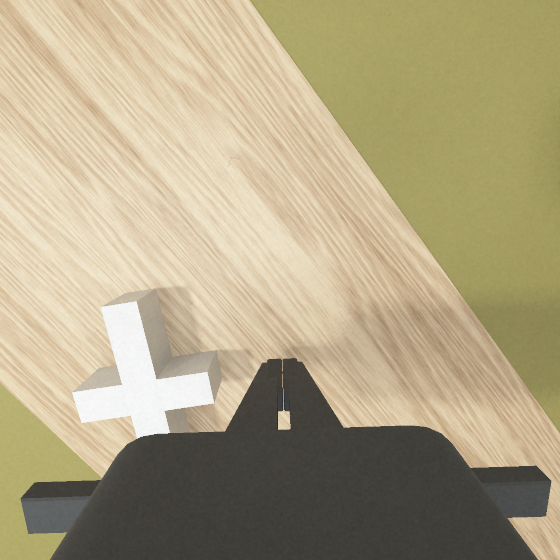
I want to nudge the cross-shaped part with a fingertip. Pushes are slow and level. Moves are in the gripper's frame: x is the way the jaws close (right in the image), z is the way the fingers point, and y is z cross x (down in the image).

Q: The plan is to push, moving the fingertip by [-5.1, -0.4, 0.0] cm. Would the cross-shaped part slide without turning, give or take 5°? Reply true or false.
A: false
